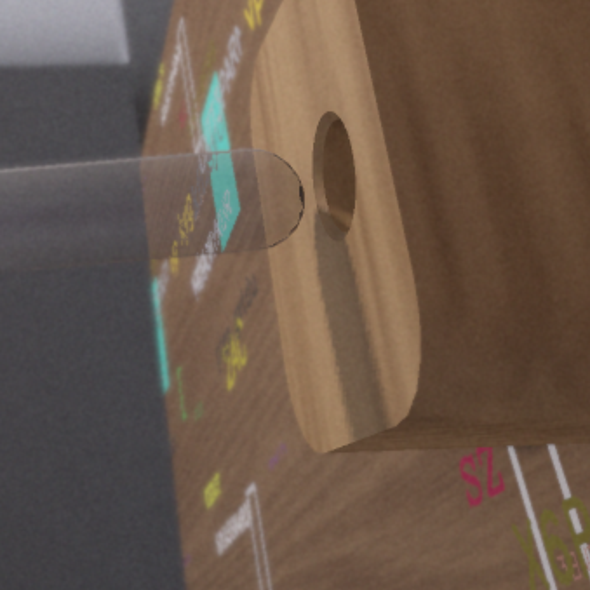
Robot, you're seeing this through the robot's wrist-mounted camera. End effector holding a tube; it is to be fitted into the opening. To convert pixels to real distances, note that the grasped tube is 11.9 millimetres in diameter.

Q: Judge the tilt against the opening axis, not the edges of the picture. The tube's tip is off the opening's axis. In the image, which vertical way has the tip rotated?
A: Up
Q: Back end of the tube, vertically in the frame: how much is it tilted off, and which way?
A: 3°, down
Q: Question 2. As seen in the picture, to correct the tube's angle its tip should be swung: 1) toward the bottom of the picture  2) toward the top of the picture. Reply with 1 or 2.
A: 1
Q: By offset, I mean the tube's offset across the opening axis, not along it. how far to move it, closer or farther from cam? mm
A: closer, 5.7 mm
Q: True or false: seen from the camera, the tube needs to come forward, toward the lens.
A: True
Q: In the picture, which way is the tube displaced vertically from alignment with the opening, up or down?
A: Down
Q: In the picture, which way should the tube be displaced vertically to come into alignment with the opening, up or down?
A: Up
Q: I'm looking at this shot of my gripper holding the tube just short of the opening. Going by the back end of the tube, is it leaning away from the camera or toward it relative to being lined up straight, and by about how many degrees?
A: Away from the camera, 2°
